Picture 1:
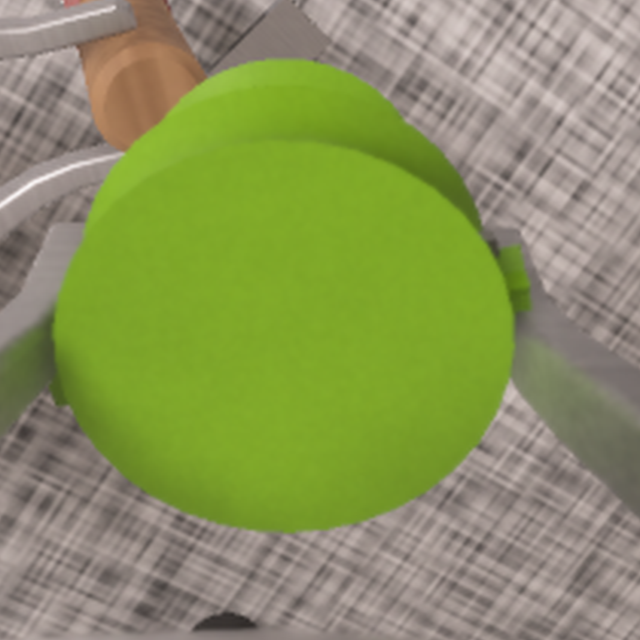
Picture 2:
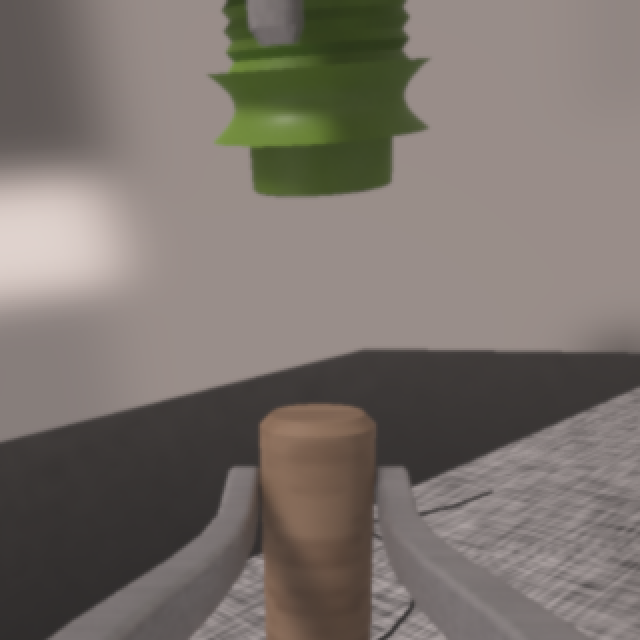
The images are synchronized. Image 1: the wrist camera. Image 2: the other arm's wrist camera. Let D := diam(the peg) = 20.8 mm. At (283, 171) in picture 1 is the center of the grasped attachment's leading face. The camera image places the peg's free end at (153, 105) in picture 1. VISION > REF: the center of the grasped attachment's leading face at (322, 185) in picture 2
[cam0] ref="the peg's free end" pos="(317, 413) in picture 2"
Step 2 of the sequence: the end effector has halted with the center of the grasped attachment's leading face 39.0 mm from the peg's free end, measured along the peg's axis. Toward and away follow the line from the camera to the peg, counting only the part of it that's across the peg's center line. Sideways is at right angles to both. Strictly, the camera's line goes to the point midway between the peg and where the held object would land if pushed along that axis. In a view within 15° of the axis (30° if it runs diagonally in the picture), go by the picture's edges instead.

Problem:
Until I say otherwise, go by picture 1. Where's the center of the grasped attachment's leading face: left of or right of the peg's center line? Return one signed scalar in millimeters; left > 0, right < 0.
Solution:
-13
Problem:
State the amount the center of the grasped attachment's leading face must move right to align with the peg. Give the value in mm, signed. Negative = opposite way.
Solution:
-13
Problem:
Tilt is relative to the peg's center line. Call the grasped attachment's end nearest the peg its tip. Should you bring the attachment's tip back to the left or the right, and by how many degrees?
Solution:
The left, 13°
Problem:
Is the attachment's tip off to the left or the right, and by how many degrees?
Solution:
The right, 13°
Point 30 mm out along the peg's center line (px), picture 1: (178, 170)
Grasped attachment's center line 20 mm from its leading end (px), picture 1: (282, 234)
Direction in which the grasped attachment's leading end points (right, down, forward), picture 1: [0.05, -0.45, 0.89]
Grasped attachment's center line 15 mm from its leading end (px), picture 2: (318, 91)
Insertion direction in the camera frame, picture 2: [0.01, 0.96, 0.29]
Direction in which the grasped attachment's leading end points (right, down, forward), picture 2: [0.07, 0.86, 0.50]
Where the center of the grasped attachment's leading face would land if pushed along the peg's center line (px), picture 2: (322, 399)
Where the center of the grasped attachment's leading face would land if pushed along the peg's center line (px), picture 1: (231, 87)
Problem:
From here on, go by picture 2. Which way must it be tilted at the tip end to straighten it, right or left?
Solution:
left
